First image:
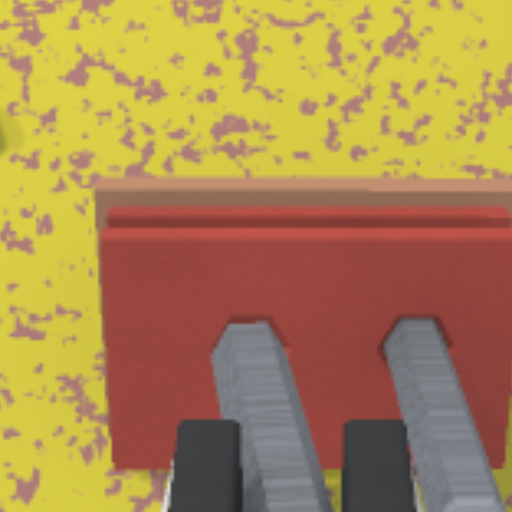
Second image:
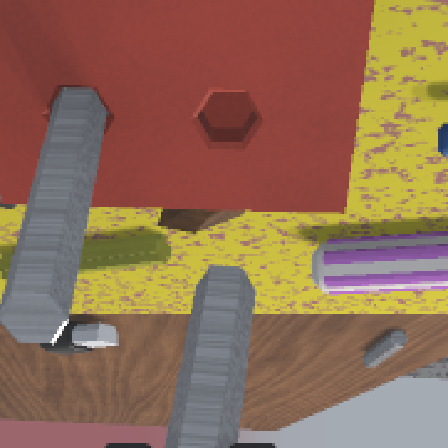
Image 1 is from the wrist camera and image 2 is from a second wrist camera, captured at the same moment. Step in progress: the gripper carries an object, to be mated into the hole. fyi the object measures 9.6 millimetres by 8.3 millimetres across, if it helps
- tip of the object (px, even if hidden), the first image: (248, 352)
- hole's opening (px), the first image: (251, 349)
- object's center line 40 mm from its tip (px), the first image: (283, 501)
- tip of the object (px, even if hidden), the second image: (226, 286)
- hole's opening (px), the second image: (227, 120)
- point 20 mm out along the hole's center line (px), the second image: (226, 182)
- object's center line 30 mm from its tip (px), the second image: (205, 416)
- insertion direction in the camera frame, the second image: [0.03, -0.73, 0.68]
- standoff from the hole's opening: 30.6 mm
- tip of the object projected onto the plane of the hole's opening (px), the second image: (227, 183)
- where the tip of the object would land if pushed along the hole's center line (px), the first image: (247, 274)
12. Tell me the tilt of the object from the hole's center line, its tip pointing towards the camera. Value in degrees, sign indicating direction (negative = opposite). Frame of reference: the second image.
0
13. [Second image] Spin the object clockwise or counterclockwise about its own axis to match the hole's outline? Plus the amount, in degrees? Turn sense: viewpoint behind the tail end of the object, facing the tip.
clockwise, 1 deg
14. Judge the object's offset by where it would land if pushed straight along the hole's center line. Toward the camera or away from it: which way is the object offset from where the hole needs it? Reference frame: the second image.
Away
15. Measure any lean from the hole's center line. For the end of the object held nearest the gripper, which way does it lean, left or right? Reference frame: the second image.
left
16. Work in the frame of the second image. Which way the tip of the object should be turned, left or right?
It should be turned to the left.
